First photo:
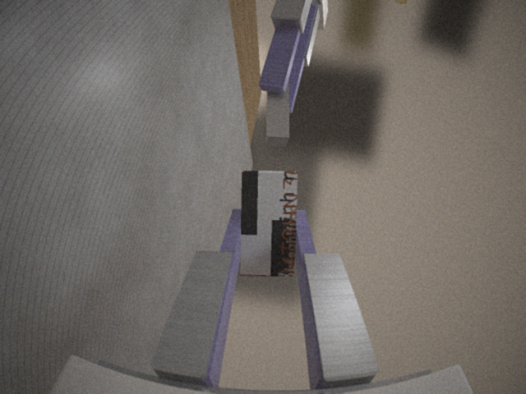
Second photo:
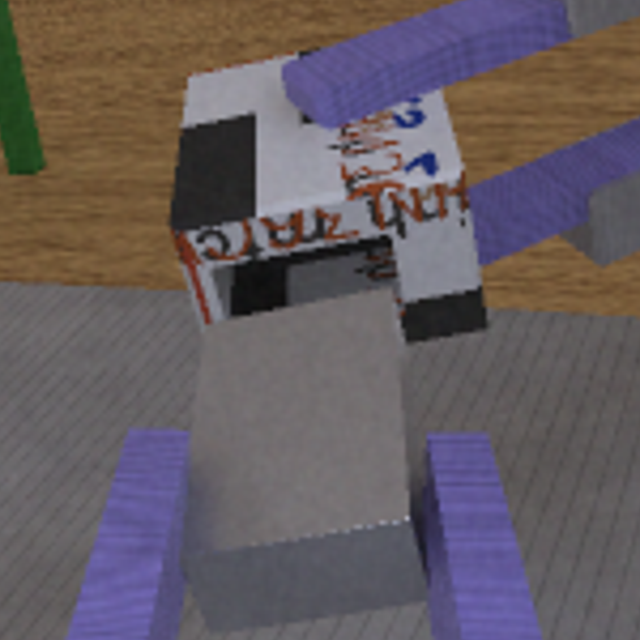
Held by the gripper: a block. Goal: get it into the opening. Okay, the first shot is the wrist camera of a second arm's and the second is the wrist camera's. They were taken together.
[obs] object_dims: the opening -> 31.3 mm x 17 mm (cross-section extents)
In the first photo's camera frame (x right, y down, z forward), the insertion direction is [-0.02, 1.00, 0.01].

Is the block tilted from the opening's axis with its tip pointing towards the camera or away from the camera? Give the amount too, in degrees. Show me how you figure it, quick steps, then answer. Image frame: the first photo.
Tip at (276, 142)
30 mm back along its center line: (276, 103)
If it were straight, that would be at (277, 103)
The difference has a component of 0.4 px away from the camera
At about 0.47 px/mm, that's 0.4 / 0.47 = 0.9 mm
Its rear end leans asin(0.9 / 30) = 2° that way, so its tip points towards the camera
=> towards, 2 degrees
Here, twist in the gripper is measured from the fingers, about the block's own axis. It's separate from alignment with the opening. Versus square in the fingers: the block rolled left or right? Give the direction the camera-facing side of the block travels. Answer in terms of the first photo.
right
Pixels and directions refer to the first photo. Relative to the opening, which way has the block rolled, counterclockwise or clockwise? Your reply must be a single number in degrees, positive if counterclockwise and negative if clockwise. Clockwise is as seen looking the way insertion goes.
2
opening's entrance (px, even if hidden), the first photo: (268, 174)
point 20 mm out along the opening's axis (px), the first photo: (268, 147)
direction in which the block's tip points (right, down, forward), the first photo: [-0.02, 1.00, -0.02]
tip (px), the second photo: (309, 344)
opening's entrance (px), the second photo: (309, 292)
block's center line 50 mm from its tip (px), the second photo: (306, 580)
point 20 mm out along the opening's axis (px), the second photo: (312, 360)
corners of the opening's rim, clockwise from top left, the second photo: (209, 268), (390, 233), (406, 315), (233, 347)
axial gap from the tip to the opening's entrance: 23.7 mm
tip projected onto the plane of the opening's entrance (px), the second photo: (305, 263)
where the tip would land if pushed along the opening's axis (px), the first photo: (276, 174)
